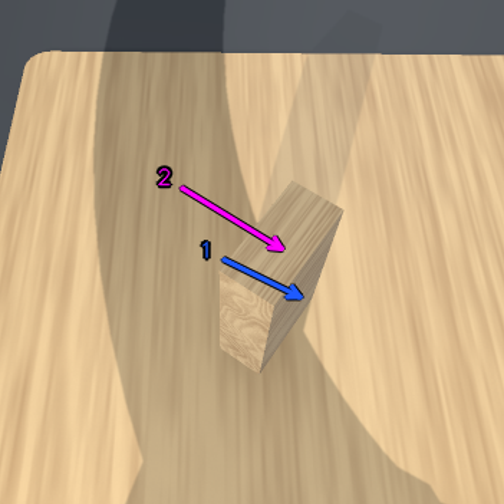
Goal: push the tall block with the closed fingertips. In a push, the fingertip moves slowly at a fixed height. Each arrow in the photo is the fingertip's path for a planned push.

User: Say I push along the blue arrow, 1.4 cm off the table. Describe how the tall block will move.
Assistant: It slides, and turns clockwise by about 55° (seen from above).
